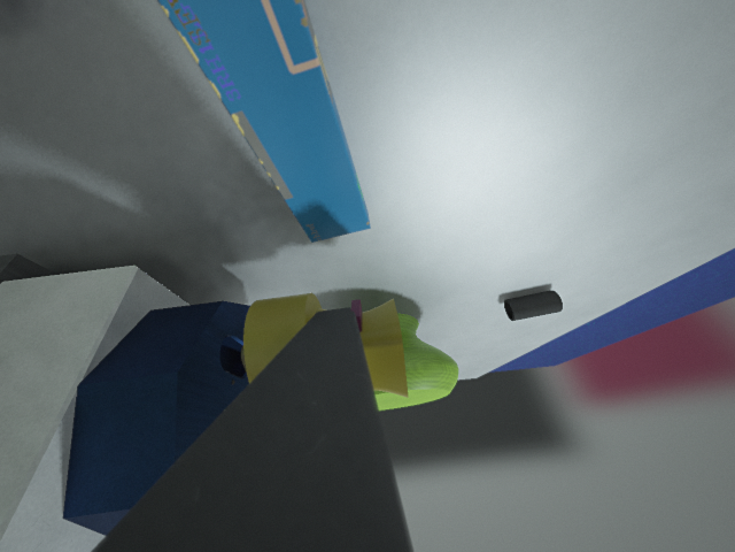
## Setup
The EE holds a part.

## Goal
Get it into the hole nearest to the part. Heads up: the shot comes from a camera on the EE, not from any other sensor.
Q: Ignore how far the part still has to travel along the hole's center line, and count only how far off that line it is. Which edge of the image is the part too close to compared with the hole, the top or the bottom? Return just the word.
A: bottom
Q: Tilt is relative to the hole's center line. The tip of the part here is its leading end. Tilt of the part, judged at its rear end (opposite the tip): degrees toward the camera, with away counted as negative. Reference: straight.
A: 3°
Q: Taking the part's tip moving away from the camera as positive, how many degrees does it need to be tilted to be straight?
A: -3°
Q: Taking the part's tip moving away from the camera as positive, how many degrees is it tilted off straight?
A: 3°
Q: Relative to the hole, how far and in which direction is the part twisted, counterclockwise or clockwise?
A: It's twisted 35° clockwise.
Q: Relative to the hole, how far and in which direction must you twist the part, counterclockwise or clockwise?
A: Twist it 35° counterclockwise.
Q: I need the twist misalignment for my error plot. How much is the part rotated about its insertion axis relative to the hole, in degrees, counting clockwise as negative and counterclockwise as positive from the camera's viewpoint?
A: -35°
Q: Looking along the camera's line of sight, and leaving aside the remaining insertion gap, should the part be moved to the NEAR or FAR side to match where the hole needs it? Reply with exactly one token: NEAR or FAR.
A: FAR
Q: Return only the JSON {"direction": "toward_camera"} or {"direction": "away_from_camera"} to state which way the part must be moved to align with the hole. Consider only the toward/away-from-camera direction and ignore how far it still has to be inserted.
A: {"direction": "away_from_camera"}
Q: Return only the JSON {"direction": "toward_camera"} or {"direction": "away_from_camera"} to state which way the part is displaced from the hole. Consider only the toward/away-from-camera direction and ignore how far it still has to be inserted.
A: {"direction": "toward_camera"}
